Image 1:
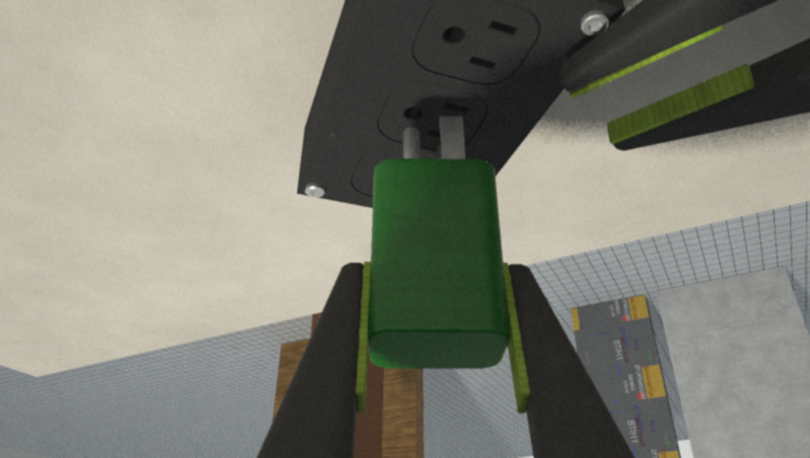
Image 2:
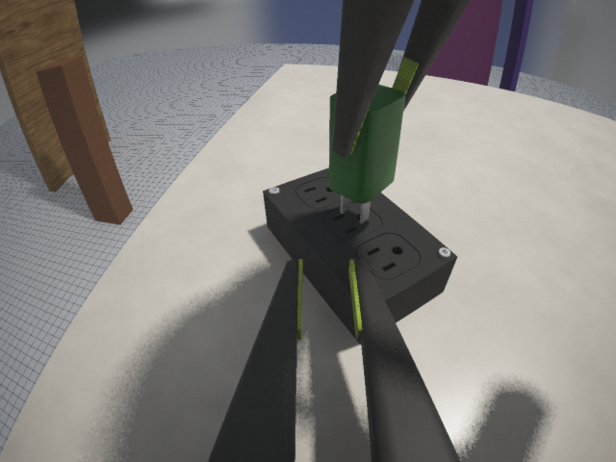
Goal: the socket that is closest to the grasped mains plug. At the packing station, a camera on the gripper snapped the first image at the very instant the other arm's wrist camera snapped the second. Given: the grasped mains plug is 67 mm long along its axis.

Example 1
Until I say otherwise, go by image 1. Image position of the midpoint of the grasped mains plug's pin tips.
(431, 131)

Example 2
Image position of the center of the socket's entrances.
(431, 118)

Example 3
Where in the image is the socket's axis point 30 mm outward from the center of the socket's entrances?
(433, 201)

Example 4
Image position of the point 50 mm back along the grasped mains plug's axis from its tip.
(435, 287)

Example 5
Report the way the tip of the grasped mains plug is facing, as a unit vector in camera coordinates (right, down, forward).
[0.00, -0.85, 0.53]

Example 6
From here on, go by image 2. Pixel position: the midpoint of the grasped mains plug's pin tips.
(359, 211)

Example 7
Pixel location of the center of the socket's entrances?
(352, 220)

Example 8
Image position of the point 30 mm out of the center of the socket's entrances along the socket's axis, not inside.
(356, 175)

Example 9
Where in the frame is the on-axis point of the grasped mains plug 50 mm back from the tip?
(366, 127)

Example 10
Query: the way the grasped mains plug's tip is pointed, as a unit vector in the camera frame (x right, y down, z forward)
[0.02, 0.72, 0.69]

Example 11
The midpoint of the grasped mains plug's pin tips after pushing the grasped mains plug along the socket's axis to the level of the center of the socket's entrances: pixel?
(358, 222)

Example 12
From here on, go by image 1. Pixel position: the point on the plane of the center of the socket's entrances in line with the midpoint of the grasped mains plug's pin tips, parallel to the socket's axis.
(431, 109)

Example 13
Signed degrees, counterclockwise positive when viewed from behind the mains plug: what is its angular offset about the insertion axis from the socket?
+18

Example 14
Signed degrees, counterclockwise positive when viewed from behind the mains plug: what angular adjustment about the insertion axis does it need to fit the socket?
-18

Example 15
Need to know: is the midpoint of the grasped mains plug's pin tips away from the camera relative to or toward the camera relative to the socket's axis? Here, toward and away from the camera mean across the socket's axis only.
Toward

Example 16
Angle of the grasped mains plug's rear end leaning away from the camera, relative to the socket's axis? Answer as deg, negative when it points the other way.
0

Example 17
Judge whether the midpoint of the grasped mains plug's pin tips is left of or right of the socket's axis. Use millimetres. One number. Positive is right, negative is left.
-0.1
